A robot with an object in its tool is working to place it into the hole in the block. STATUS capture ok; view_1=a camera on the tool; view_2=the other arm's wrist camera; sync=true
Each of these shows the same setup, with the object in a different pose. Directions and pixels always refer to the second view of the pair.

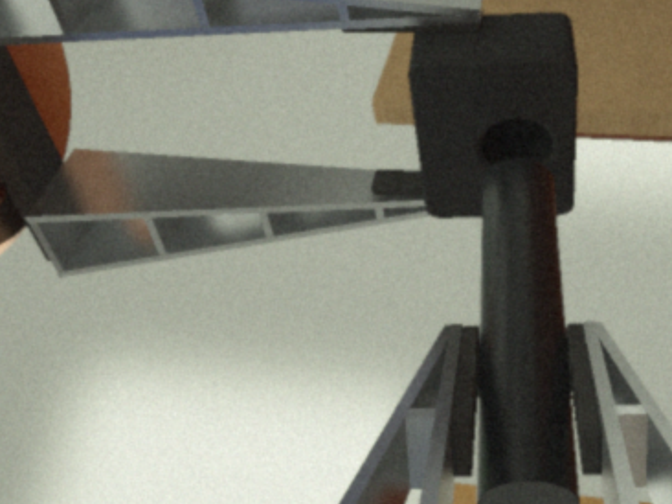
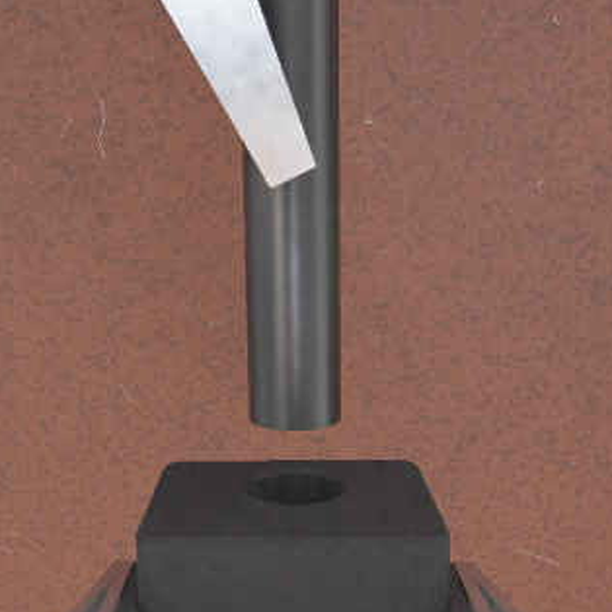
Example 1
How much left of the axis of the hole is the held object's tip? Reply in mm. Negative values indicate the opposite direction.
0.0

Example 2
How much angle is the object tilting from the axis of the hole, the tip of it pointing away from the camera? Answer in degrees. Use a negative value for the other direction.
0

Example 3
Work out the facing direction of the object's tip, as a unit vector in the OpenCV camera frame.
[0.03, 0.98, 0.18]

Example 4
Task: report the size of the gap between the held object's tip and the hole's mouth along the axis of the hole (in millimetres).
10.1

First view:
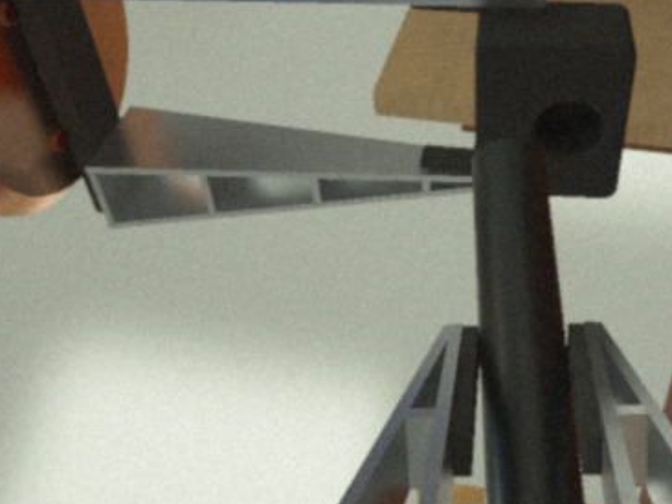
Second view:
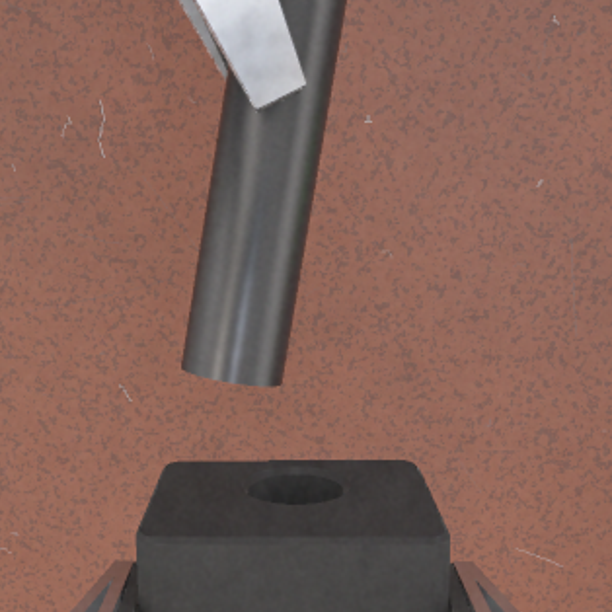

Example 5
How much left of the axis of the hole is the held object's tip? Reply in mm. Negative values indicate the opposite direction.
8.5

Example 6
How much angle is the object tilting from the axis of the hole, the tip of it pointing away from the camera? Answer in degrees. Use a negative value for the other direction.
-5

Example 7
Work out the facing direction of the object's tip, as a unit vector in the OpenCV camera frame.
[-0.16, 0.98, 0.10]

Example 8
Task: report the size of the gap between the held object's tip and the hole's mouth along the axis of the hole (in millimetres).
19.3

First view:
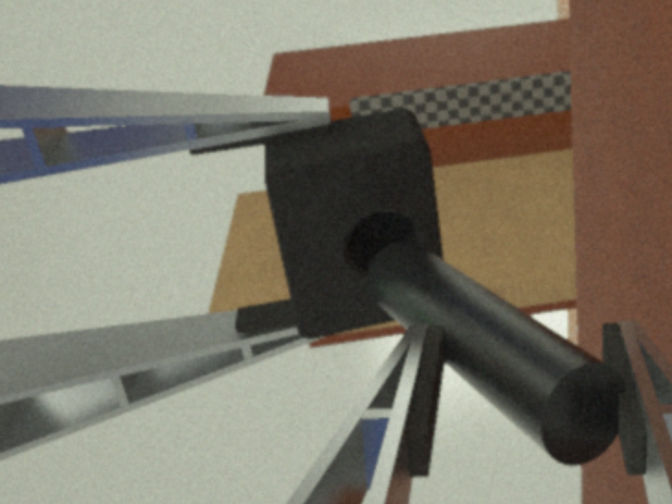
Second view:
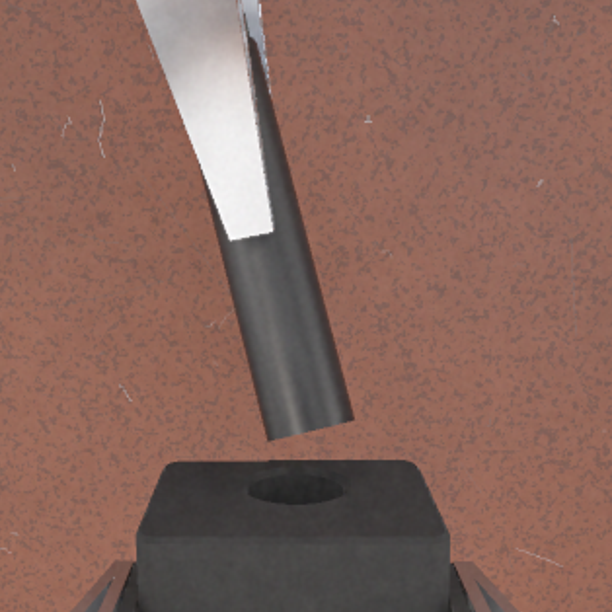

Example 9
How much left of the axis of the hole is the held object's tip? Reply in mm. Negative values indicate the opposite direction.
-2.3

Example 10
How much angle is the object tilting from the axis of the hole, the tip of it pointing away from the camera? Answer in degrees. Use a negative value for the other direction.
-16

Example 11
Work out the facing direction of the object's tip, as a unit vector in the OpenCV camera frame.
[0.24, 0.96, -0.12]

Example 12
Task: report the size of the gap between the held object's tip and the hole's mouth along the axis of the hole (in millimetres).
7.6
